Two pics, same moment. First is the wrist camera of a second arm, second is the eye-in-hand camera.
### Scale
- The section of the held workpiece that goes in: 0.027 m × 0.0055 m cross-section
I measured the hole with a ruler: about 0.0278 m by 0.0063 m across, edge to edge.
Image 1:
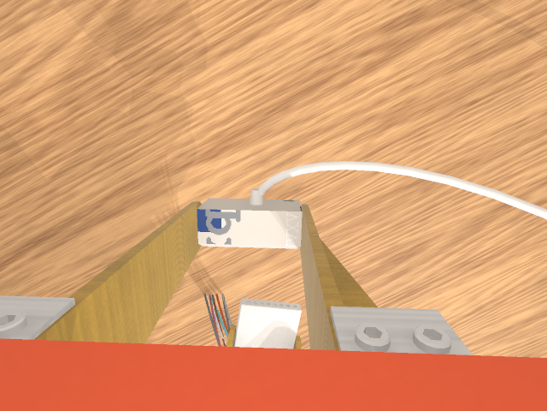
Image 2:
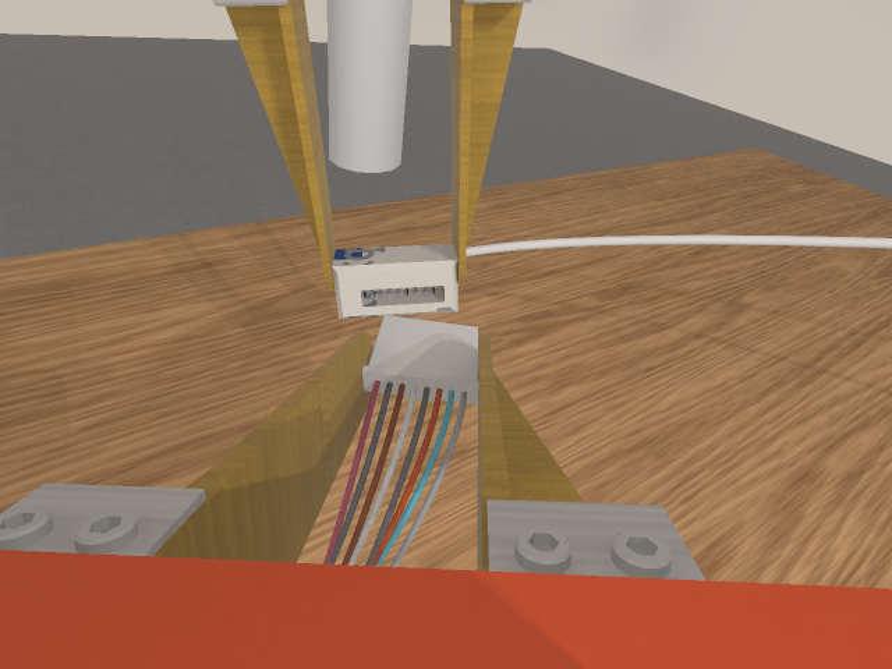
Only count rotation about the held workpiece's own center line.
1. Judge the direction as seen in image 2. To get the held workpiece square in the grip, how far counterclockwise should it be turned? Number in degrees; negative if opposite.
+7

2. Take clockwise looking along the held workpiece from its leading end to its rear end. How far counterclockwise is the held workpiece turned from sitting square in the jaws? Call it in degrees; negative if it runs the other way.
+7
